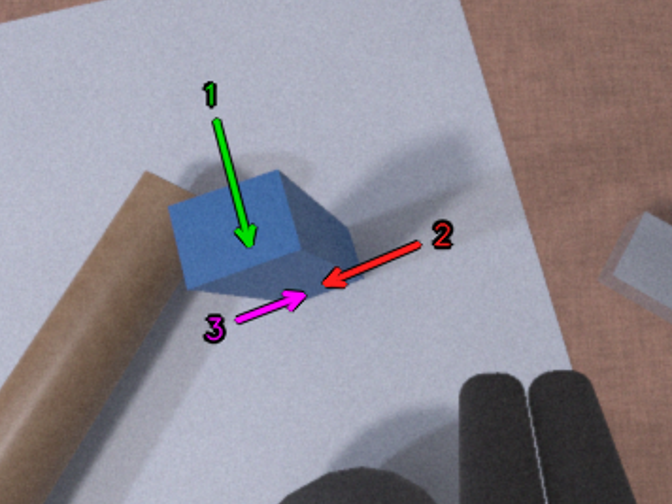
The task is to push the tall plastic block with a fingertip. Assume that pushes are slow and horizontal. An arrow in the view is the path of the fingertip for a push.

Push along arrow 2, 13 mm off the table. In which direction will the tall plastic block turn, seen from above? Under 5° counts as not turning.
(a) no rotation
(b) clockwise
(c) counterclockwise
b
